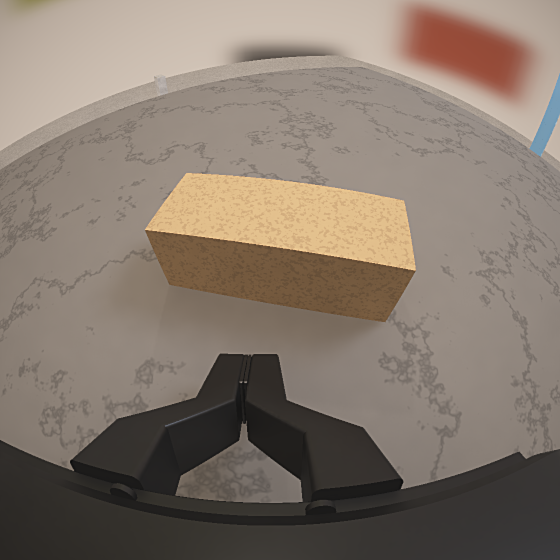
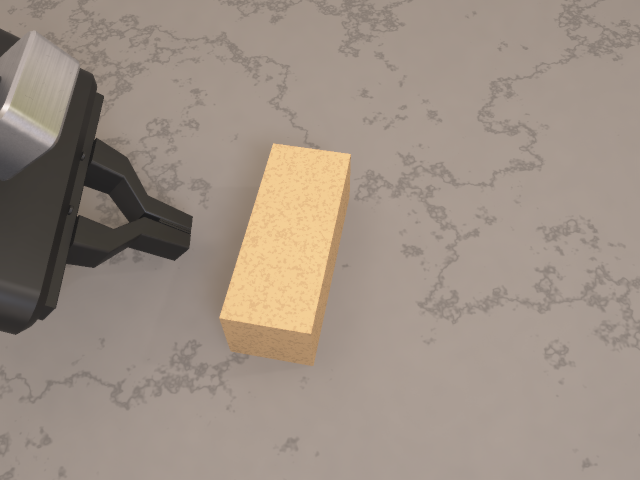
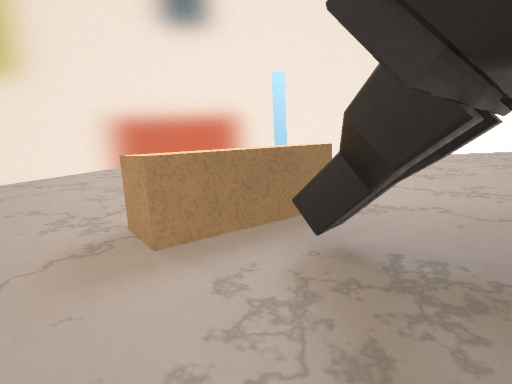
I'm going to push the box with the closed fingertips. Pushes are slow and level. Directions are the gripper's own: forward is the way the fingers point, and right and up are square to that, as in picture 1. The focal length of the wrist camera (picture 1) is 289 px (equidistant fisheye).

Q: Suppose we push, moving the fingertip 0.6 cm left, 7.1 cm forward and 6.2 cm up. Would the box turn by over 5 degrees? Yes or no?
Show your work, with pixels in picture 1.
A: The push goes from (249, 374) to (247, 210).
In picture 1, it goes mostly up.
The center of mass is at (281, 242). Projected to the push's height, it's at (281, 250).
The push's line passes left of the center of mass.
Pushing up, left of the center of mass, turns it clockwise.
Answer: Yes
